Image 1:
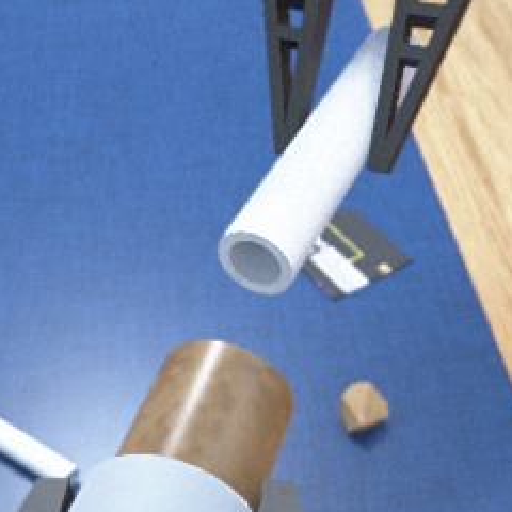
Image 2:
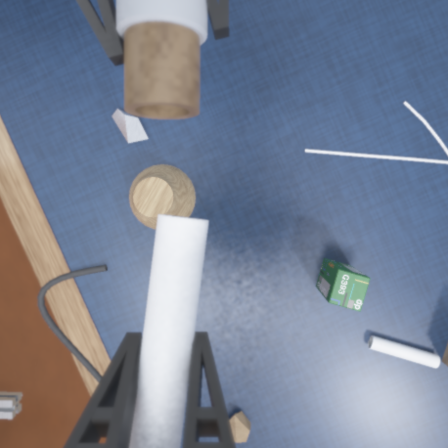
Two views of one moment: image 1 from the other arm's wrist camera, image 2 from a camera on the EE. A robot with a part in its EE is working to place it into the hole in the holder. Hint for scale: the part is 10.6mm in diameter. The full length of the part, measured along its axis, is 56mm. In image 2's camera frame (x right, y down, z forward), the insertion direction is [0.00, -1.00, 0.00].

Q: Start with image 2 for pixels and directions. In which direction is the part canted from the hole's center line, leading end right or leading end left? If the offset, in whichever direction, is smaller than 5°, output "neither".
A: right

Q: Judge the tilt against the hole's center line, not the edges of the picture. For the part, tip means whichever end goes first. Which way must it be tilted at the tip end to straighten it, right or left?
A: left

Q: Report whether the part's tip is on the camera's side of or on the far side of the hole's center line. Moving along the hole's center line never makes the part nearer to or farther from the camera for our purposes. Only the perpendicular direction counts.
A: far side
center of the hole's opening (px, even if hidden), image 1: (227, 388)
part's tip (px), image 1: (254, 263)
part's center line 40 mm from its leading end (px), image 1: (362, 101)
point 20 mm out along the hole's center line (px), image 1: (280, 265)
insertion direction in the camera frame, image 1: [-0.26, 0.63, -0.73]
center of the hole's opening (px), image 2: (162, 111)
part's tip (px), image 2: (183, 217)
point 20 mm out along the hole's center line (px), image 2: (162, 209)
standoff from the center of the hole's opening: 2.18 cm
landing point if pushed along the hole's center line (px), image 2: (183, 114)
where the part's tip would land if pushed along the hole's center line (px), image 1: (194, 393)

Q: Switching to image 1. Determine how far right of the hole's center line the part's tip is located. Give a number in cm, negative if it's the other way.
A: -0.31

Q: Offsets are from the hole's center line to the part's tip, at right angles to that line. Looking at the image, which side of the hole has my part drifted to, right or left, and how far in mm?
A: Left, 3.1 mm
